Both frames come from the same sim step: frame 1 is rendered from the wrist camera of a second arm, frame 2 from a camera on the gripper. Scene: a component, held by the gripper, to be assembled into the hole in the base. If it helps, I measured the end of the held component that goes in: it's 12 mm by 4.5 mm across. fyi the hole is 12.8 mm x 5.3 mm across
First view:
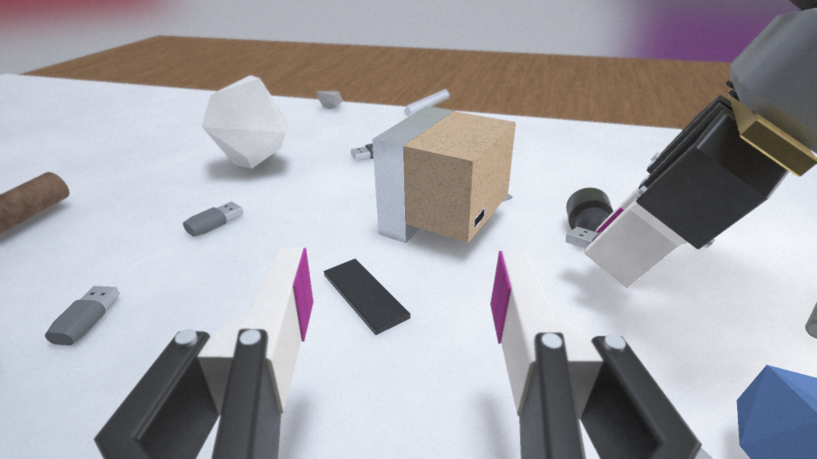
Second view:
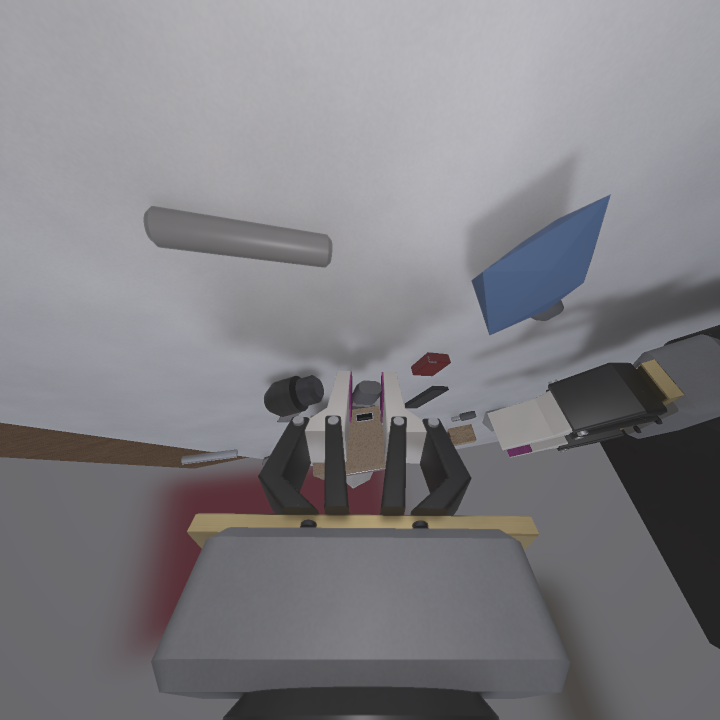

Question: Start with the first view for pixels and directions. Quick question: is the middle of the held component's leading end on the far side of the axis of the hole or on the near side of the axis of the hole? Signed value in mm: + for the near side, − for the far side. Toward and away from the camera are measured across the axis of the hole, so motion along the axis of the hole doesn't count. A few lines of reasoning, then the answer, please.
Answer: The first view: tip at (571, 234), hole at (479, 218)
The second view: tip at (360, 403), hole at (364, 417)
Let g be the gap along the axis, d the offset away from the first view's camera, and s the offset downward in the first view
s ≈ -4.1 mm
In the first view it looks 43.8 mm out along the axis: 0.95 g + 0.31 d = 43.8
In the second view it looks -2.7 mm across the axis (right is positive): -0.91 d + 0.42 s = -2.7
Solving: g = 45.8 mm, d = 1.1 mm
Answer: -1.1
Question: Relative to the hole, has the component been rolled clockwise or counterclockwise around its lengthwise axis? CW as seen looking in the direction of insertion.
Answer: clockwise
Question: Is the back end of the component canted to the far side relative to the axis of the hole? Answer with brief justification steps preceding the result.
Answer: If it were straight, the component would be seen about 83° from end-on
It's seen about 72° from end-on
Its back end leans 83 - 72 = 11° to the near side, so its tip points to the far side
Answer: no
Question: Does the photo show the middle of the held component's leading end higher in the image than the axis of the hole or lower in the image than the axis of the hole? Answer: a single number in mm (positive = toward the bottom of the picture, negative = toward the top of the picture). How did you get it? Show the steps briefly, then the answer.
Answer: Tip at (571, 234), hole at (479, 218)
Gap along the axis ≈ 45.7 mm
Pushed straight in, it lands at (482, 210)
Its miss has a component of 7.9 px toward the top of the picture
Scale that way ≈ 1.93 px/mm
Offset = 7.9 / 1.93 = 4.1 mm
Answer: -4.1
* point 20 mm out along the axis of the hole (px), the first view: (516, 228)
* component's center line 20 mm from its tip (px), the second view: (366, 393)
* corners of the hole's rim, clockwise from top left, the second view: (356, 415), (371, 412), (372, 419), (357, 421)
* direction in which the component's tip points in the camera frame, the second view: [-0.20, 0.42, 0.89]
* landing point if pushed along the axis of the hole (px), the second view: (361, 421)
